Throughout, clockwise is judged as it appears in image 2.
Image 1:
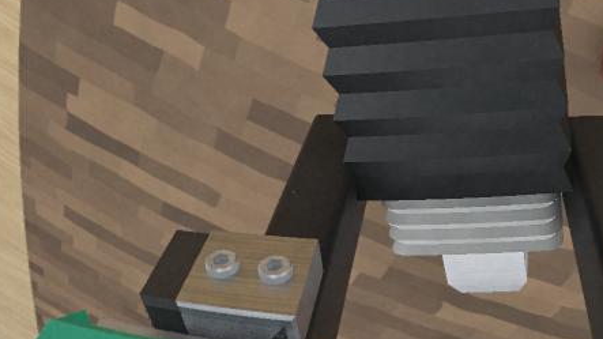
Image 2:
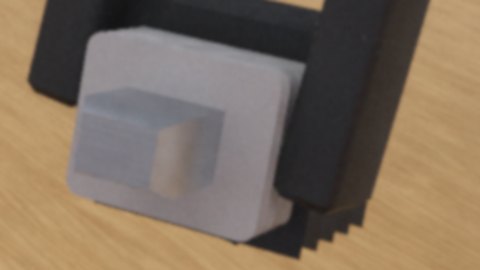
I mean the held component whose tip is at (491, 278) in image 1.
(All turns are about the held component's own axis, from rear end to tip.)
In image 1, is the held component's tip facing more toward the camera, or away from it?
away

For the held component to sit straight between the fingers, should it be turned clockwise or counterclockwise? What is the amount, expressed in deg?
clockwise, 5.8°

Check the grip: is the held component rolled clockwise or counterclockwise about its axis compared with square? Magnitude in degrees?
counterclockwise, 5.8°
